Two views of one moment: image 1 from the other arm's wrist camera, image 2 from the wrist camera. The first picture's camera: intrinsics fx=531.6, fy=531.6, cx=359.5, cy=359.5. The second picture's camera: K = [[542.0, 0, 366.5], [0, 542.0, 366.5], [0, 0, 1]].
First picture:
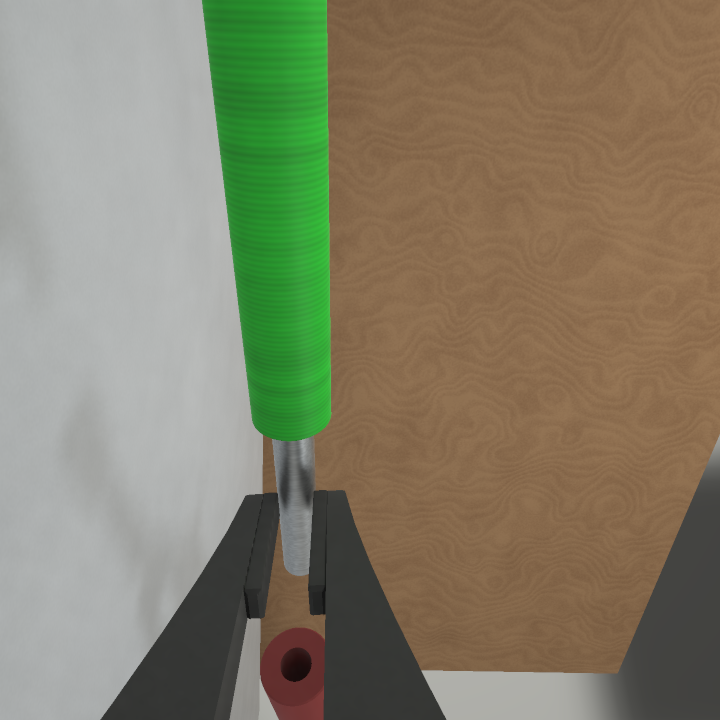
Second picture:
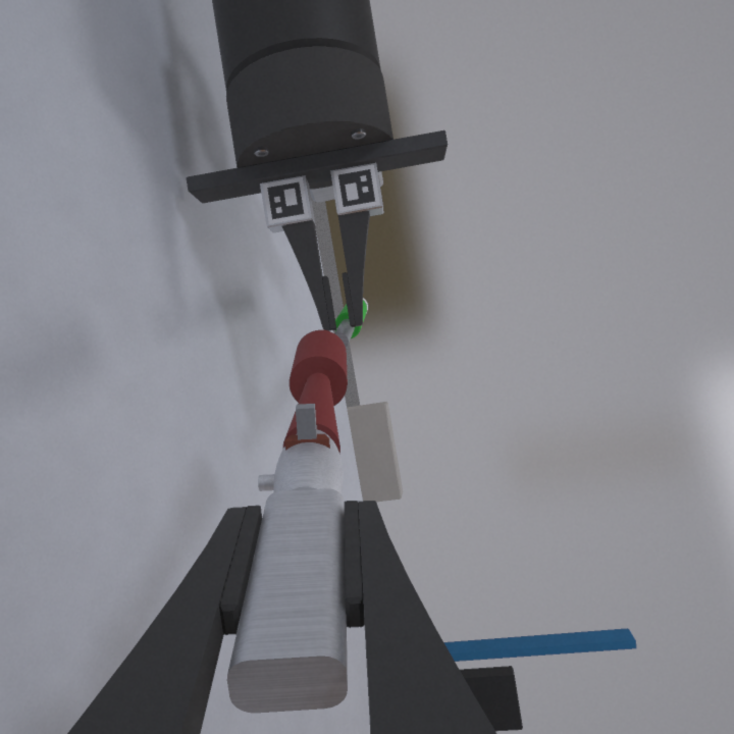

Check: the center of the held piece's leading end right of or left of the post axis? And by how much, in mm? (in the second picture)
2.5 mm left
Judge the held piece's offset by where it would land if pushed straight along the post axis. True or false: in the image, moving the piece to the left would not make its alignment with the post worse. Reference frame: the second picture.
False
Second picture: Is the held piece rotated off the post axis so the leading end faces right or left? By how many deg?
5.4° left
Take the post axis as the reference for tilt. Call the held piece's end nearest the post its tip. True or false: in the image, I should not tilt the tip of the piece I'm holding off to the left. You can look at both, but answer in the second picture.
True
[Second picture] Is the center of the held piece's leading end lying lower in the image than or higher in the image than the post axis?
higher
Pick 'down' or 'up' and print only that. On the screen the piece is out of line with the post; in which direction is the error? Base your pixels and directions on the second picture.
up
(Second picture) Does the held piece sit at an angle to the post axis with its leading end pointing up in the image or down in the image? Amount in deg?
6.2° up
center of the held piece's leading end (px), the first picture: [296, 664]
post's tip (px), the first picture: [301, 560]
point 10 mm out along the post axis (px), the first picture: [303, 594]
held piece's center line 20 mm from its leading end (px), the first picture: [307, 697]
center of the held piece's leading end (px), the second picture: [321, 353]
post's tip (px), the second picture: [339, 341]
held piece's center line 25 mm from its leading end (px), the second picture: [318, 385]
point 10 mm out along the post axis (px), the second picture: [336, 347]
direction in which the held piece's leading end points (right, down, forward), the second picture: [-0.05, -0.34, 0.94]
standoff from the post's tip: 30.0 mm
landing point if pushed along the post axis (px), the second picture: [332, 335]
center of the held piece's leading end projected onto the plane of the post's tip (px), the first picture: [288, 574]
